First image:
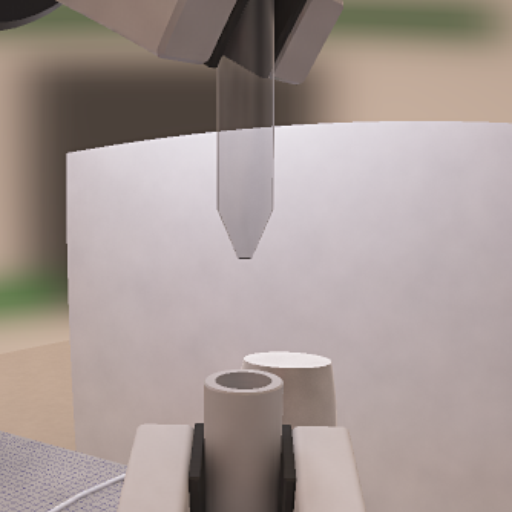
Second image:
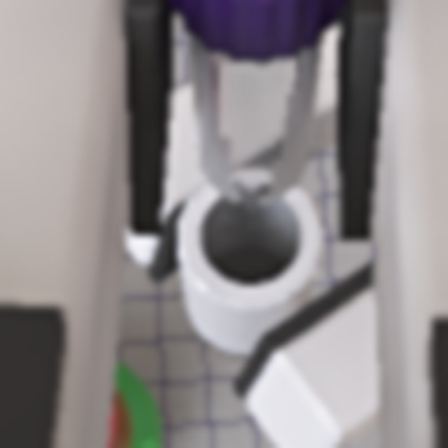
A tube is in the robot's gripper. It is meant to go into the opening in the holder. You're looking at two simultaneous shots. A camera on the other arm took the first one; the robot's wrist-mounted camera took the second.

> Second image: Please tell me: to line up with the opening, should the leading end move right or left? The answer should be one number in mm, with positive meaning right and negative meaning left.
0
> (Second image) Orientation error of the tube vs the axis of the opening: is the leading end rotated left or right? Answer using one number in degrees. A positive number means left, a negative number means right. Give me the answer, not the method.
0
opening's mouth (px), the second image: (250, 236)
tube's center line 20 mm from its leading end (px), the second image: (254, 118)
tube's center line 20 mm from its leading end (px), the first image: (245, 158)
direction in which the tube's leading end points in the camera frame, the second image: [0.01, 0.38, 0.93]
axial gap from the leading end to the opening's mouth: 26 mm
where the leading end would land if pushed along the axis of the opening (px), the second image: (250, 236)
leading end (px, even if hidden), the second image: (252, 176)
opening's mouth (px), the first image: (243, 380)
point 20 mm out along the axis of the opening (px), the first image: (244, 285)
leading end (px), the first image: (244, 258)
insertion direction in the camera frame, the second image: [0.01, 0.38, 0.93]
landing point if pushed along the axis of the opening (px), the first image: (243, 380)
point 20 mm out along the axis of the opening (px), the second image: (252, 191)
